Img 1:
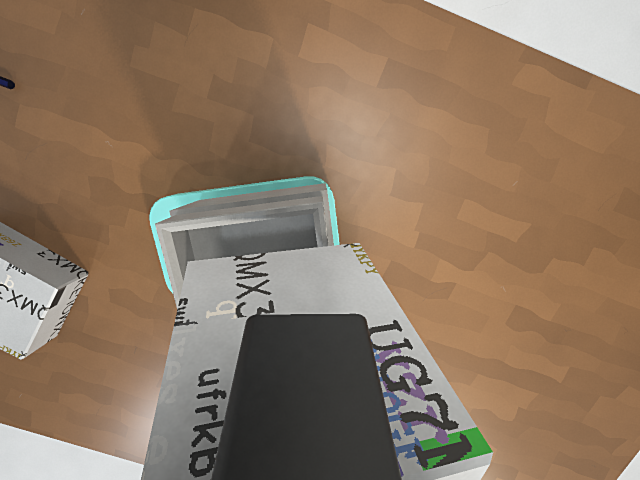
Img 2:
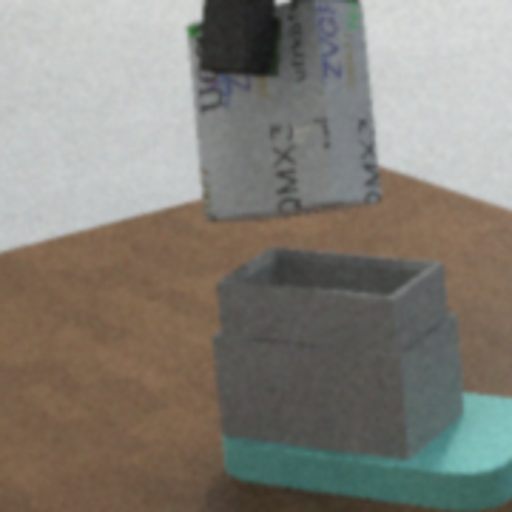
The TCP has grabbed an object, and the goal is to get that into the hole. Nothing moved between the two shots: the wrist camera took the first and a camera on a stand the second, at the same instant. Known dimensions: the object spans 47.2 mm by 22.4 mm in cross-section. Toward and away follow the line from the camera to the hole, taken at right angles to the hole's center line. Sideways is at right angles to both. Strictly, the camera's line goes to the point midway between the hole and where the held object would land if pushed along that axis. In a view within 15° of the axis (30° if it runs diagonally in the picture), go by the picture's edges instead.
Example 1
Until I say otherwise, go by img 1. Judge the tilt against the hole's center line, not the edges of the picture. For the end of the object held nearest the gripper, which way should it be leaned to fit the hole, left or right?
left
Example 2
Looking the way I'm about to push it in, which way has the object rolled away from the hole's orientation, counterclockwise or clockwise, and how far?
Clockwise, 7°.
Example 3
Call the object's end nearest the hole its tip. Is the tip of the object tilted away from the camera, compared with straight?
No
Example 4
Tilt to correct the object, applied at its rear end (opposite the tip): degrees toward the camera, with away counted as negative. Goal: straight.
9°
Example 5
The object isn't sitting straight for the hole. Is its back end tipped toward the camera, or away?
Away
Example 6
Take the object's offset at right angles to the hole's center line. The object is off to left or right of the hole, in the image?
Right
